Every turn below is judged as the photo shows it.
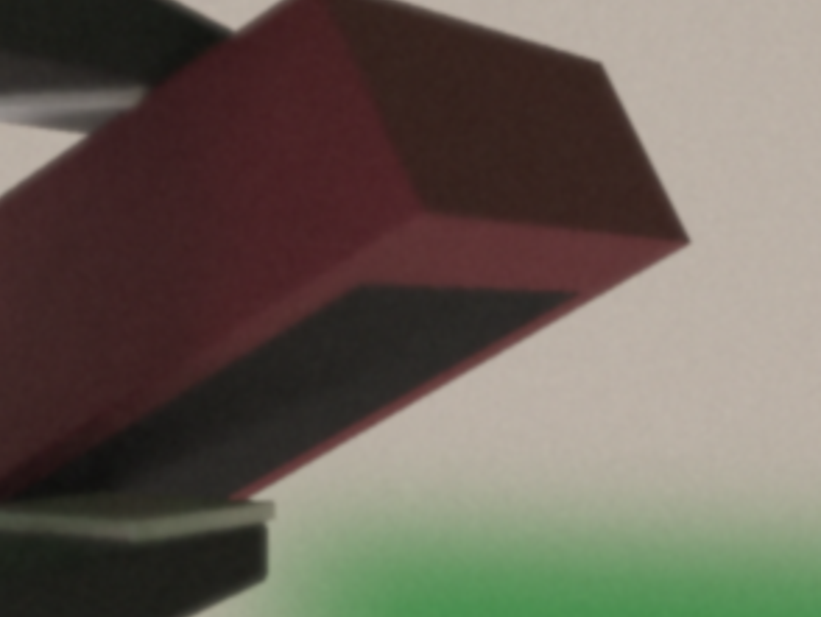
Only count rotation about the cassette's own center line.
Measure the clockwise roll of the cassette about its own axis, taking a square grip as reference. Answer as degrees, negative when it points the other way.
-28.5
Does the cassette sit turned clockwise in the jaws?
No
